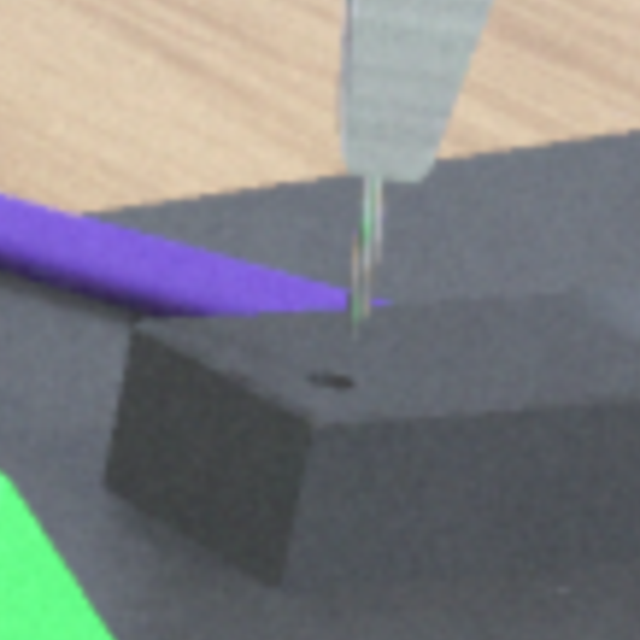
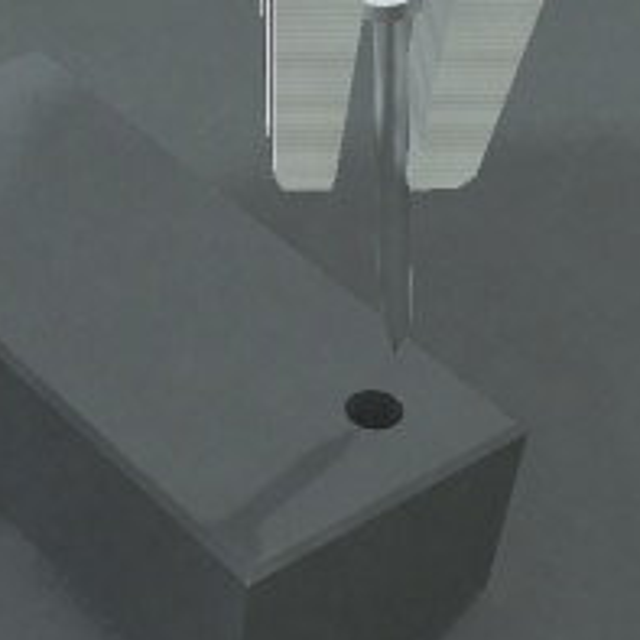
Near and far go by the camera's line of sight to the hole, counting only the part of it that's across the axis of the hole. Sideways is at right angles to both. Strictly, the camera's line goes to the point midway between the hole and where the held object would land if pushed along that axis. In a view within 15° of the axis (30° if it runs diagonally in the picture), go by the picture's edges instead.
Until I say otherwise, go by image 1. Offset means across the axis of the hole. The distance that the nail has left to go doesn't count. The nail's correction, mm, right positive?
-1.1 mm
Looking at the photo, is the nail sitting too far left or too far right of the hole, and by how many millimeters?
Too far right, 1.1 mm
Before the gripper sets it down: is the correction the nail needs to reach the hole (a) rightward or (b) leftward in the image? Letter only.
b
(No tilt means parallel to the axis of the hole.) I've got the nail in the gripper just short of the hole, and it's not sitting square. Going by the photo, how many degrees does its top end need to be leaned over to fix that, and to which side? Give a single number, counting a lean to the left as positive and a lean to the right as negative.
-4°
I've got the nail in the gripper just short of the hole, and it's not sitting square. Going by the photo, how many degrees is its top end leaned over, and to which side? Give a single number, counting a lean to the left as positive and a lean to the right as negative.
4°
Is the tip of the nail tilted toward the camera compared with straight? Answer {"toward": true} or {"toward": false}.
{"toward": true}
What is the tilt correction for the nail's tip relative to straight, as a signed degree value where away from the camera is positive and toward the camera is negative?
+10°
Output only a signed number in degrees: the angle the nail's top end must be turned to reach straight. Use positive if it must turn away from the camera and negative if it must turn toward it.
-10
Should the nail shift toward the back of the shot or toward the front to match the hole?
Toward the back
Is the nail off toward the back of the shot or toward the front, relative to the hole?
Toward the front
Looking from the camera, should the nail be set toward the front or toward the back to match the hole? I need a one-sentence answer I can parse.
It should be set toward the back.
